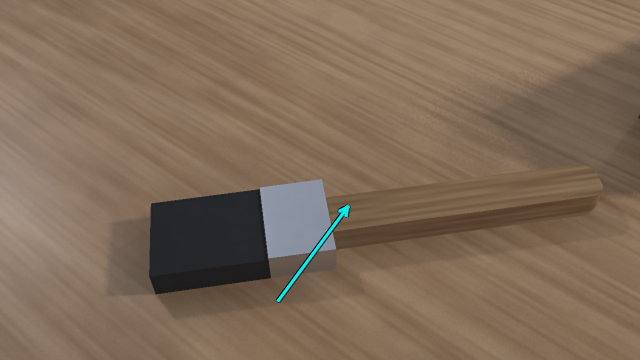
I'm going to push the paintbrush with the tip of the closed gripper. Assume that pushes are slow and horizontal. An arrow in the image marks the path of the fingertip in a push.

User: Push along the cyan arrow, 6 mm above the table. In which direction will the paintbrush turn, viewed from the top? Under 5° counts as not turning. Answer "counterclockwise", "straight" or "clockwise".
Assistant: clockwise
